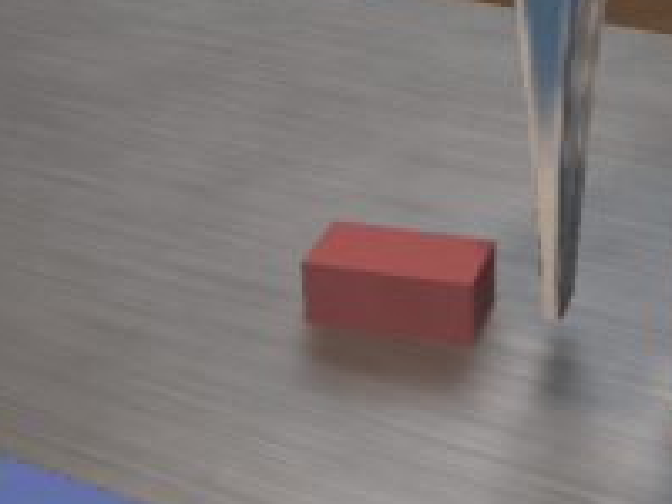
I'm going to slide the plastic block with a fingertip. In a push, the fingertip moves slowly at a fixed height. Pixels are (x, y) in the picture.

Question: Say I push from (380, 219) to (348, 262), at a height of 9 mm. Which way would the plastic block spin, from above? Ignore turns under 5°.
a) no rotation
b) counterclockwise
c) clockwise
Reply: b
